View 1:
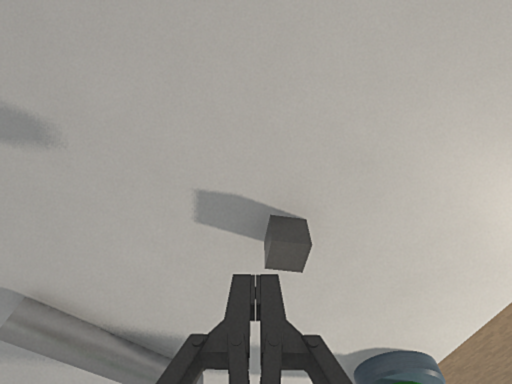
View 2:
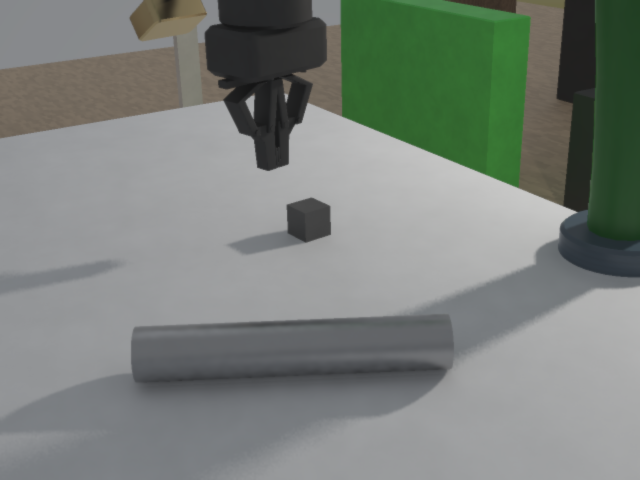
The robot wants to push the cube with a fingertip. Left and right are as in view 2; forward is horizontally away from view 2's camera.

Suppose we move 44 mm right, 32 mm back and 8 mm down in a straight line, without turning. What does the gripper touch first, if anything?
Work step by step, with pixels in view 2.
Path of the gripper's tip: (273, 166) to (328, 187)
Height above the table: 61 mm to 54 mm
Nothing is in the way.
Answer: Nothing
